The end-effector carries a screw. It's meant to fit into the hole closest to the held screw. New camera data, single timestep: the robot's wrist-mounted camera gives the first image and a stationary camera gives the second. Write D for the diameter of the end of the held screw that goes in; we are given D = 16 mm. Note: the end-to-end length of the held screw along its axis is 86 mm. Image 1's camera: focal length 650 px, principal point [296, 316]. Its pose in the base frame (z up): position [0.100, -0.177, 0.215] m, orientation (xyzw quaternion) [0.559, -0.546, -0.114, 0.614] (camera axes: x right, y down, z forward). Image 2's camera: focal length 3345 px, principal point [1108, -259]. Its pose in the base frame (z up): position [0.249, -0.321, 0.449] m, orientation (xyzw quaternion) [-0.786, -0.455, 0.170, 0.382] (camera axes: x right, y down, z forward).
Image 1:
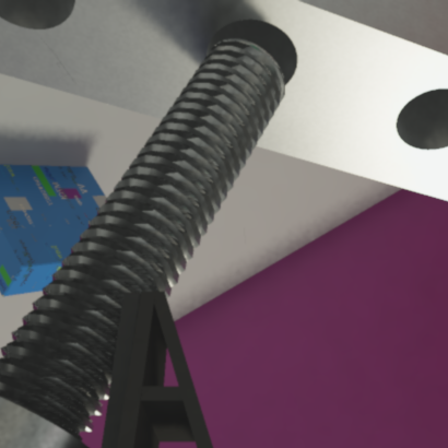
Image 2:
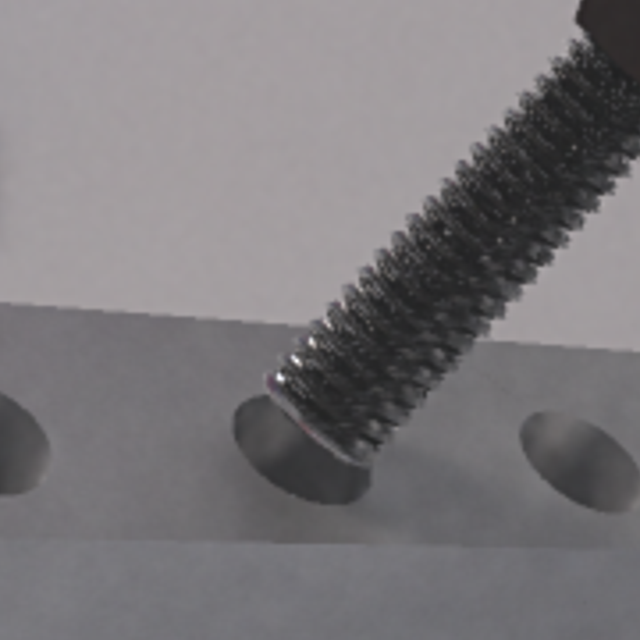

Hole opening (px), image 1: [252, 60]
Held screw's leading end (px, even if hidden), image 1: [247, 74]
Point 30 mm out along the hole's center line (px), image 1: [248, 183]
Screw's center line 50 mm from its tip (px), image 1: [113, 286]
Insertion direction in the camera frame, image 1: [-0.01, -0.86, 0.50]
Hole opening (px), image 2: [302, 449]
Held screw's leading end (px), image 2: [315, 422]
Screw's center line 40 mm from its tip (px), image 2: [563, 147]
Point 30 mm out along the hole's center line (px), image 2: [439, 244]
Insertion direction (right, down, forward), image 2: [-0.55, 0.79, 0.28]
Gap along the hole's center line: 2.9 mm
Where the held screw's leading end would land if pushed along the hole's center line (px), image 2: [302, 441]
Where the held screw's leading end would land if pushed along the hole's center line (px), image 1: [247, 64]

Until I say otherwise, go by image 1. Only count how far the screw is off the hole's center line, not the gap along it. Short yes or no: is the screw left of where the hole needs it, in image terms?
Yes

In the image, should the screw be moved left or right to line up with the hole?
Right

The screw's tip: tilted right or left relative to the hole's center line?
Right

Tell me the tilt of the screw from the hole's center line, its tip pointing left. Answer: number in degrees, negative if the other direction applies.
-22

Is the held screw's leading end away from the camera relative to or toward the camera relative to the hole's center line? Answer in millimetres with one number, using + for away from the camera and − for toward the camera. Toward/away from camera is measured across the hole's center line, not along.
+1.0

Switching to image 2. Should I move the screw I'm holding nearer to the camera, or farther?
I should move it nearer.

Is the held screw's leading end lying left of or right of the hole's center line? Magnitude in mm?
Left, 0.5 mm
